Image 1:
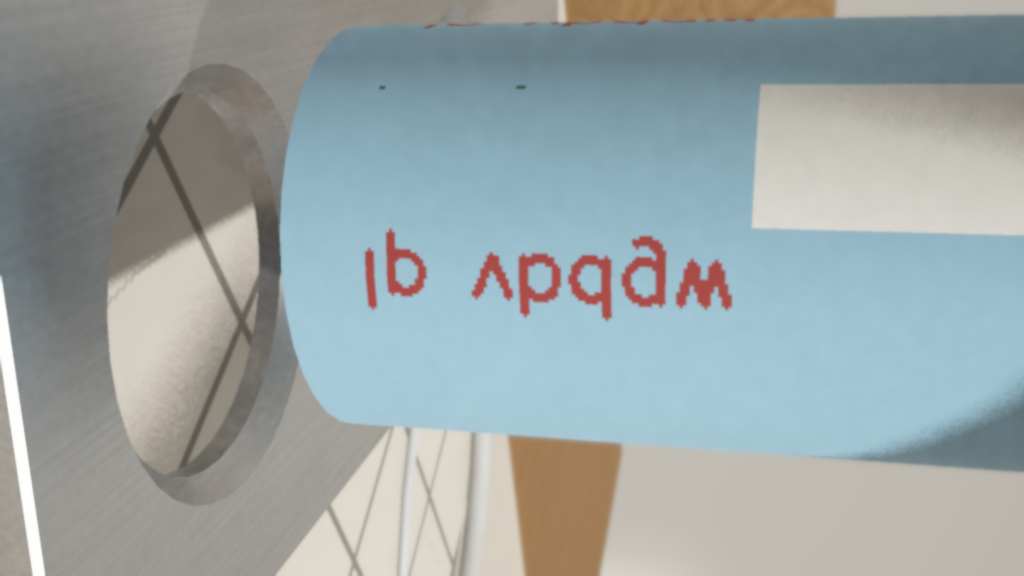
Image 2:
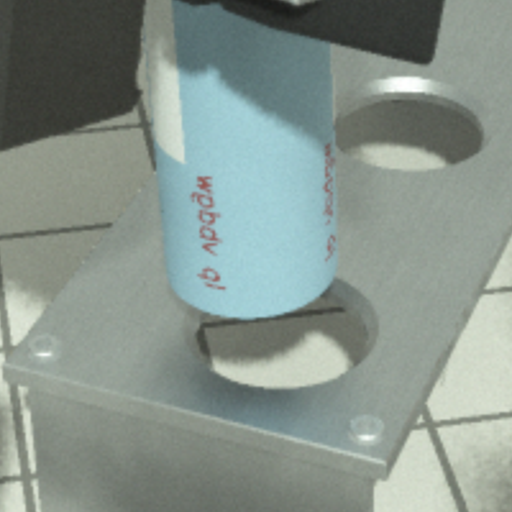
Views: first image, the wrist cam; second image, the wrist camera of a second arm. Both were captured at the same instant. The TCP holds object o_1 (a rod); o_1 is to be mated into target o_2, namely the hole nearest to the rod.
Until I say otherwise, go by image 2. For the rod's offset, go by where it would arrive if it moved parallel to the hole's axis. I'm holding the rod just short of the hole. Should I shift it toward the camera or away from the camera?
I should shift it toward the camera.

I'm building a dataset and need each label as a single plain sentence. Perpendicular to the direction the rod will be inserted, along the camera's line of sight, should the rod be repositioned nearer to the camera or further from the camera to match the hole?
It should be repositioned nearer to the camera.

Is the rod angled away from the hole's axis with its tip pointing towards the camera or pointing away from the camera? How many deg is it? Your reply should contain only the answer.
away, 2°

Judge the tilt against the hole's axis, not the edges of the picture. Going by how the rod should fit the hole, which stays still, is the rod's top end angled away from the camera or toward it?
The top end is angled 2 degrees toward the camera.

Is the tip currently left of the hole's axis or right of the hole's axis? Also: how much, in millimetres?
left, 5 mm

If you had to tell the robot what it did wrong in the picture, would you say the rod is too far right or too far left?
I'd say it's too far left.
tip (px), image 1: (367, 226)
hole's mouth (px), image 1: (226, 285)
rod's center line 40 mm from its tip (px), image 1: (925, 242)
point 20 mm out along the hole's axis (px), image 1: (471, 298)
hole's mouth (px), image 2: (280, 325)
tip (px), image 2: (251, 263)
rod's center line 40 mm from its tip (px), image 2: (240, 65)
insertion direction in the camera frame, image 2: [0.00, 0.78, 0.63]
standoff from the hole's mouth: 12 mm
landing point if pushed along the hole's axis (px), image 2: (252, 318)
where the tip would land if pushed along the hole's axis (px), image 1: (219, 220)

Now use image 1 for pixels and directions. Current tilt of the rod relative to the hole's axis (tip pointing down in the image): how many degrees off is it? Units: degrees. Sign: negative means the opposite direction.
+1

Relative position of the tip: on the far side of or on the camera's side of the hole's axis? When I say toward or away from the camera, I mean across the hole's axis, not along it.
camera's side

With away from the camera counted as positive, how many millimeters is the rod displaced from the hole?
-2 mm
